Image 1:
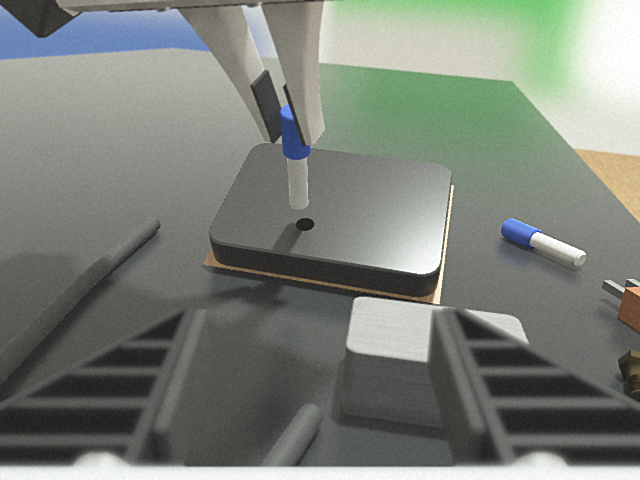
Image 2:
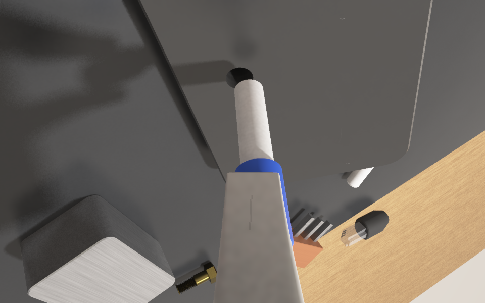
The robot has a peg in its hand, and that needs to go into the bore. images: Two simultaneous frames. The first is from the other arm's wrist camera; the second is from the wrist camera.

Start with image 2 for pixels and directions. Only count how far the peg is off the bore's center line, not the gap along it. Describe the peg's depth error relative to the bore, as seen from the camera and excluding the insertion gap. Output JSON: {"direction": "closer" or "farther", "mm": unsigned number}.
{"direction": "closer", "mm": 3.3}
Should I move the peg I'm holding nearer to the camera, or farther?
I should move it farther.
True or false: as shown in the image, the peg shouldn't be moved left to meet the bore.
False
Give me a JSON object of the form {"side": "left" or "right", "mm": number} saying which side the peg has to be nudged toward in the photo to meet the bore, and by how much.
{"side": "left", "mm": 2.2}
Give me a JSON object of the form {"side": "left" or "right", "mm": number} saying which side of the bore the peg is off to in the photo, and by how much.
{"side": "right", "mm": 2.2}
